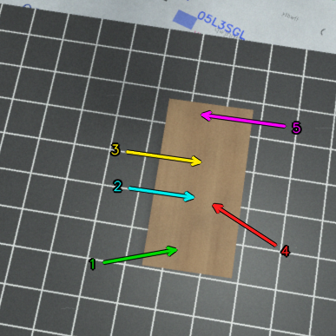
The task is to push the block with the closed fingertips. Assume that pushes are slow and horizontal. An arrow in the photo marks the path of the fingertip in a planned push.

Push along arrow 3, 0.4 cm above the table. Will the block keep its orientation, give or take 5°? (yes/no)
no
